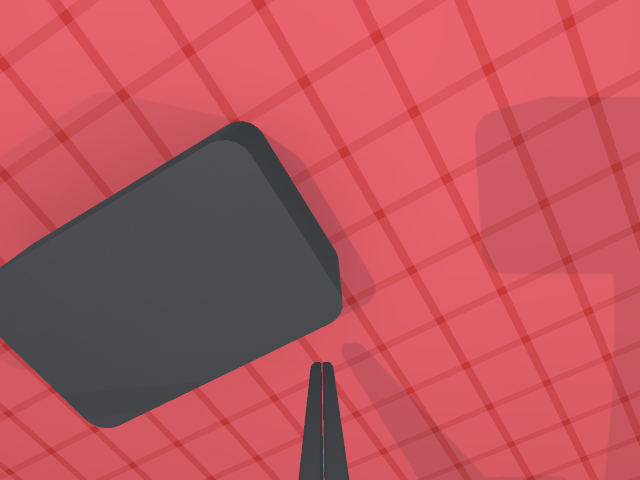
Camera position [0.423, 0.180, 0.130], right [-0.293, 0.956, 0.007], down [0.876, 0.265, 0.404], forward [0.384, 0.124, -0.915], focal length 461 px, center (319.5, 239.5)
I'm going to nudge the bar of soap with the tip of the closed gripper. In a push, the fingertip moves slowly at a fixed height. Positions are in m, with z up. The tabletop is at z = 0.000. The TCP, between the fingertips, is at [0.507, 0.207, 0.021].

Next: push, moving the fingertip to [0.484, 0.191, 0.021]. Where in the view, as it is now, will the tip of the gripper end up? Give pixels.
[287, 285]

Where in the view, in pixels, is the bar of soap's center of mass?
[171, 281]

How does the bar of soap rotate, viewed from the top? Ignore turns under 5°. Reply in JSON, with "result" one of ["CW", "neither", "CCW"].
{"result": "CCW"}

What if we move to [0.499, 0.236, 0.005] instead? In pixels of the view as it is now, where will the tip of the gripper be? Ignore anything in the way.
[411, 335]
